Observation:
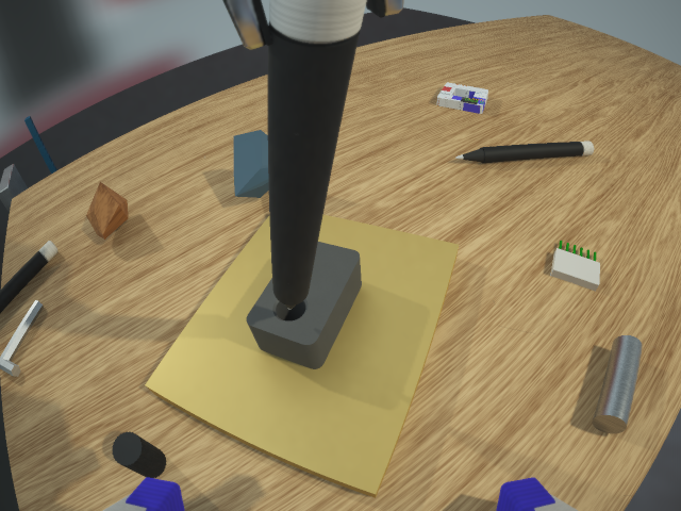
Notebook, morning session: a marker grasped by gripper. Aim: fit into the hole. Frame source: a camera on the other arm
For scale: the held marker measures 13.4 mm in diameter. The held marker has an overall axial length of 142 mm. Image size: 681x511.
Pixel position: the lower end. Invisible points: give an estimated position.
(289, 308)
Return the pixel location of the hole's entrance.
(290, 306)
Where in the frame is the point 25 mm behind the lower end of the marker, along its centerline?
(291, 286)
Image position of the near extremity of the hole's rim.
(294, 318)
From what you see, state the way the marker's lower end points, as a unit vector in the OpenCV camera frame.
[-0.14, 0.44, 0.89]
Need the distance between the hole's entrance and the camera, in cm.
17.4 cm
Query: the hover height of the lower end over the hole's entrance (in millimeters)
6.7 mm
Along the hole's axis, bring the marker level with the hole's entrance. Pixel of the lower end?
(292, 317)
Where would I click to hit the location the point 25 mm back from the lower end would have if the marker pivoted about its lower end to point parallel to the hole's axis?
(277, 269)
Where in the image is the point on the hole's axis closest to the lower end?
(287, 297)
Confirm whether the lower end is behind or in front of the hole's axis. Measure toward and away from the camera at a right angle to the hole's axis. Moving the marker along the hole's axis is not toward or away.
In front
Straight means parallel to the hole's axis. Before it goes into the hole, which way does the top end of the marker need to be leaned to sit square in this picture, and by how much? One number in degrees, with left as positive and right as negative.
6°
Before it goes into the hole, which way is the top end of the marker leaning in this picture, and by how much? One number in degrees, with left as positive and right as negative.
-6°
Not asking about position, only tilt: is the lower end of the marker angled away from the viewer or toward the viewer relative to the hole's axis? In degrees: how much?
Away, 20°
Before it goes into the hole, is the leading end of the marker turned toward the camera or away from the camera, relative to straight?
away
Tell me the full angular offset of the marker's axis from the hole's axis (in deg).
21°
